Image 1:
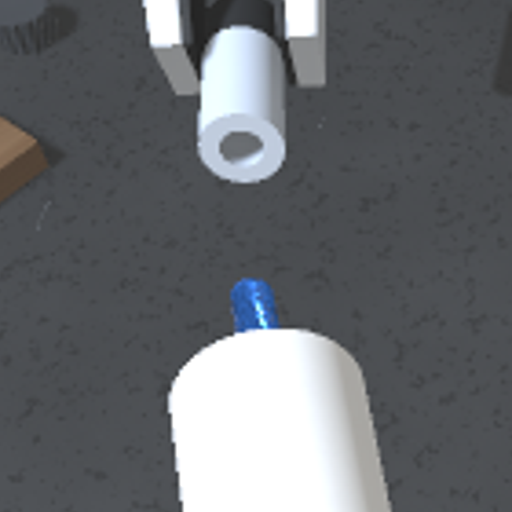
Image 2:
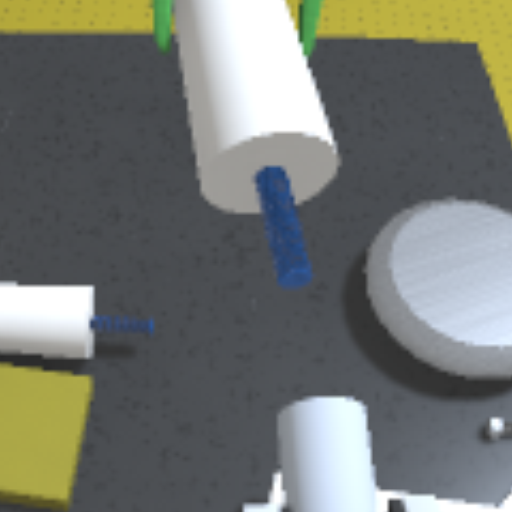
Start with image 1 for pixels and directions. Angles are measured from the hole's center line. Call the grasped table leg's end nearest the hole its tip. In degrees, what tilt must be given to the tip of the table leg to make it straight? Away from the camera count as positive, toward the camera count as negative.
-6°

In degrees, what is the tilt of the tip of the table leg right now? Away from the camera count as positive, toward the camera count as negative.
+6°

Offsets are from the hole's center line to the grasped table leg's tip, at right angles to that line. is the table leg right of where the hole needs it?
yes

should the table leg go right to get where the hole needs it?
no

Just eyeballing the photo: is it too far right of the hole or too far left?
It's too far right.

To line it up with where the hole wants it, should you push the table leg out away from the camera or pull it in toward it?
Pull in

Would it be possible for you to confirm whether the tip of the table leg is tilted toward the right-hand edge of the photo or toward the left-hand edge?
It is tilted toward the left-hand edge.

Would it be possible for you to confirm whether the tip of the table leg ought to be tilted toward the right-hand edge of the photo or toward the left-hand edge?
It ought to be tilted toward the right-hand edge.
